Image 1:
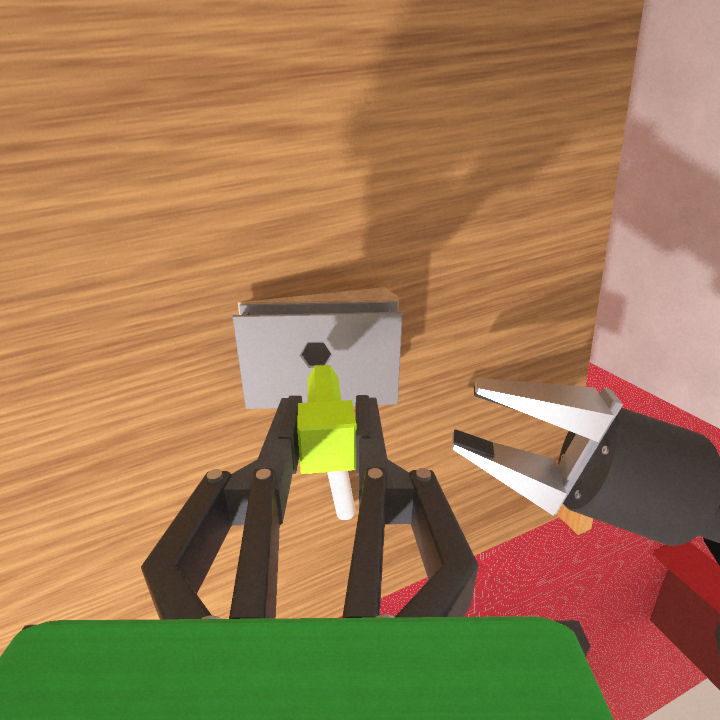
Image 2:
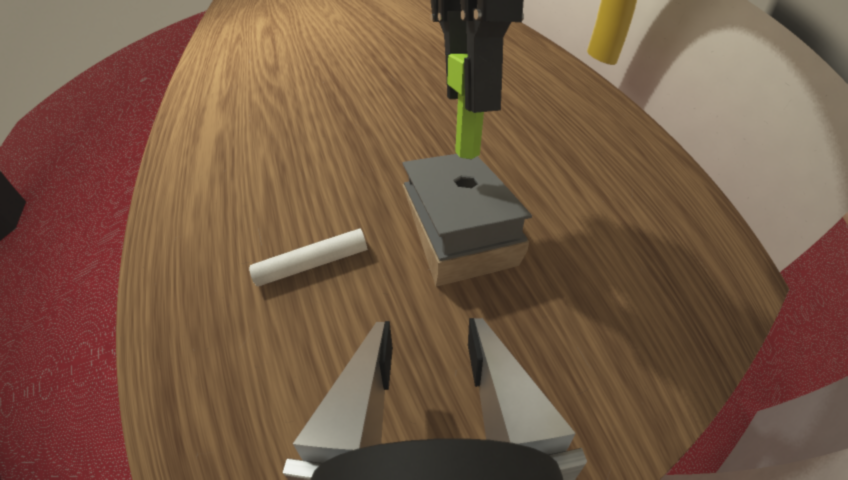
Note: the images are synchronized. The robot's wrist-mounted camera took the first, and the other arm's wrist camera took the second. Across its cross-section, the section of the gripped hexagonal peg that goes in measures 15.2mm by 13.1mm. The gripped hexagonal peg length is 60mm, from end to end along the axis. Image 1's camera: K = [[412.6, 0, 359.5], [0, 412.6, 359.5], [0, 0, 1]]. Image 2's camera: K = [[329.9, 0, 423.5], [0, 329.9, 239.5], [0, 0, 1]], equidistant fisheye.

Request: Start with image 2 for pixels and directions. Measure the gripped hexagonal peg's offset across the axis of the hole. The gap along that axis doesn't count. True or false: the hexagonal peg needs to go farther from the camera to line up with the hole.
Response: True
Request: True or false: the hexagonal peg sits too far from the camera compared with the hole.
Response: False
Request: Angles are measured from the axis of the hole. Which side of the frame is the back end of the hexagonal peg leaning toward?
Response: Right
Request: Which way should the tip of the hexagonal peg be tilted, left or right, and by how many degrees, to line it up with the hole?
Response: Right, 2 degrees
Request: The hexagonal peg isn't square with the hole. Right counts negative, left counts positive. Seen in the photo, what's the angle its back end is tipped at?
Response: -2°
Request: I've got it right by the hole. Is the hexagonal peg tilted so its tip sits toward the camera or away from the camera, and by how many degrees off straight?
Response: Tip away from the camera, 2°
